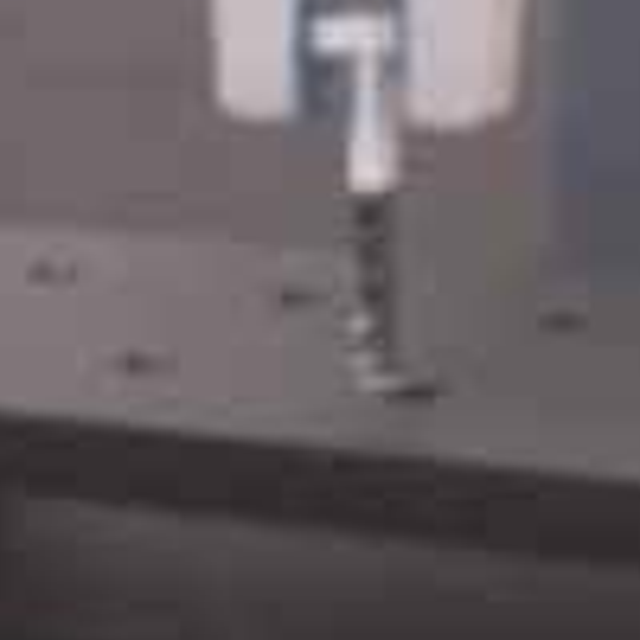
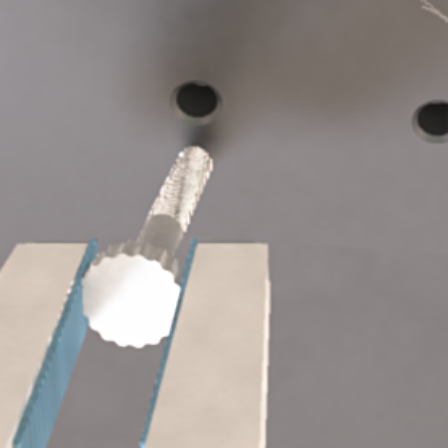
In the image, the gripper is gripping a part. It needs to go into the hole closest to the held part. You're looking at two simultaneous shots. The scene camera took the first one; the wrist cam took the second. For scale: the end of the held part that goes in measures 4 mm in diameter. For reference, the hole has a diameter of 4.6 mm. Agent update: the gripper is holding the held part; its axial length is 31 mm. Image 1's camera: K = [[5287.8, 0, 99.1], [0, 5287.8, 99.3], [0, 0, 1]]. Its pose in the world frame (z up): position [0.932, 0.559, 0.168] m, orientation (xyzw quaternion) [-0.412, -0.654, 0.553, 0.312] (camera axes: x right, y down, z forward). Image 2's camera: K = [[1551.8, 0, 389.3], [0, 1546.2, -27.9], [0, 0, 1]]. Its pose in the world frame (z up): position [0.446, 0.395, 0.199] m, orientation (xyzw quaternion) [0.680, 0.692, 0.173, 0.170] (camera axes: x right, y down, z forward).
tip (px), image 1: (381, 384)
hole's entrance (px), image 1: (416, 391)
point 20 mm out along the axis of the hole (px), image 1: (407, 159)
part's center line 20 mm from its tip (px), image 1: (373, 144)
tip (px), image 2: (195, 162)
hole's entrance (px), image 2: (196, 103)
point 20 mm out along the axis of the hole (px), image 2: (173, 213)
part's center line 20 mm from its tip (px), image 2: (155, 247)
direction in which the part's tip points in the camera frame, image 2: [0.07, -0.30, 0.95]
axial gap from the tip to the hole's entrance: 2.2 mm
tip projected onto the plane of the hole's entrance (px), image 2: (197, 151)
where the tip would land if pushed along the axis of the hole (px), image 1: (382, 409)
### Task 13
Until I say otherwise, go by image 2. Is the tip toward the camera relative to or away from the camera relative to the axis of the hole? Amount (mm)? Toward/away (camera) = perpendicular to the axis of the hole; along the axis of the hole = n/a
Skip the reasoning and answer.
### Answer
6.3 mm away
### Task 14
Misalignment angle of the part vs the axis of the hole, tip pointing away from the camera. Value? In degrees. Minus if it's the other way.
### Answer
9
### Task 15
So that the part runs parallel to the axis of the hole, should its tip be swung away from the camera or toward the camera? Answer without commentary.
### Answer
toward
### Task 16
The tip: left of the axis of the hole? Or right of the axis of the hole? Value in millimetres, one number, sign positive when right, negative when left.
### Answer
1.1
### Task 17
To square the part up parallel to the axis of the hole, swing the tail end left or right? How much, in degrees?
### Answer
6 degrees right
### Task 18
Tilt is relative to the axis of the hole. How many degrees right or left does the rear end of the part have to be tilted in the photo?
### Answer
6° right.
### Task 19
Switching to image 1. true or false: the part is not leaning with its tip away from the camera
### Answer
true
